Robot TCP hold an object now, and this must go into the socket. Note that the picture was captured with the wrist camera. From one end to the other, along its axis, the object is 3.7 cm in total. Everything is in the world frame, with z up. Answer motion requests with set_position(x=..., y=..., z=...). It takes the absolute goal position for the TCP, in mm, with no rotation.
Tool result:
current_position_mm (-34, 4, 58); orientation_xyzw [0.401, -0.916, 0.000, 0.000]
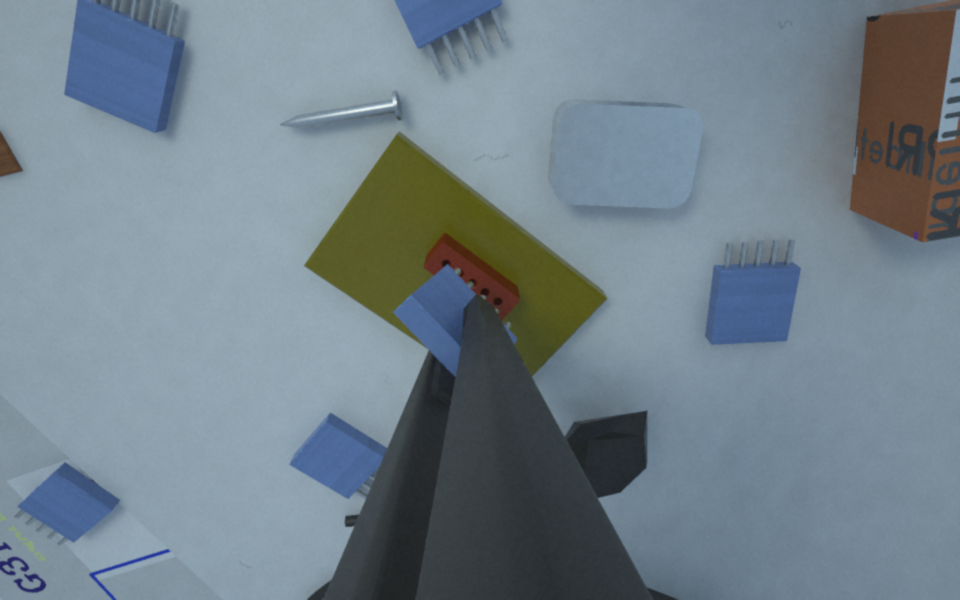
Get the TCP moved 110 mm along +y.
set_position(x=-34, y=114, z=58)
